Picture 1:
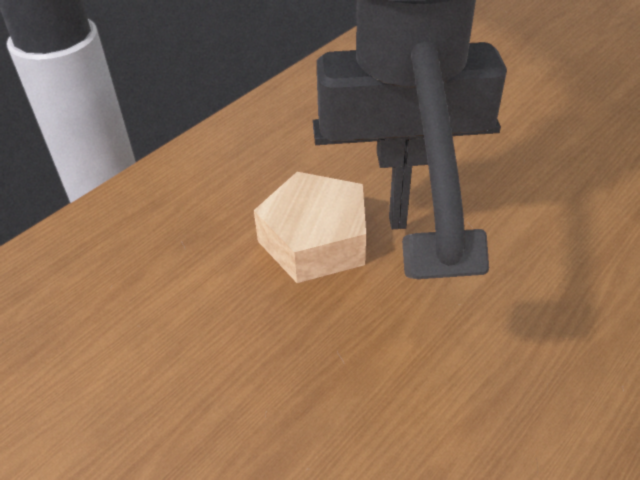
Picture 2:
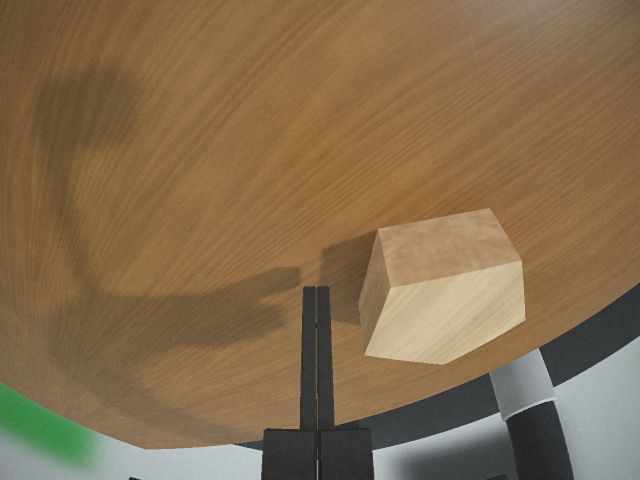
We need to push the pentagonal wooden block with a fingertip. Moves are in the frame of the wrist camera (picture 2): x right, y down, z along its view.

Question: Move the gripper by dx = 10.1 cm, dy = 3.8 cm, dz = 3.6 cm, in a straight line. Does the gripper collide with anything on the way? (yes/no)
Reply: yes

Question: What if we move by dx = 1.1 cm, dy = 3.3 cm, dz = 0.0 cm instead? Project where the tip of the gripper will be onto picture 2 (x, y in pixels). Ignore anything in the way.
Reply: [340, 363]

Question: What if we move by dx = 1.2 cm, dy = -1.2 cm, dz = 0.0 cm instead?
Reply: [343, 267]
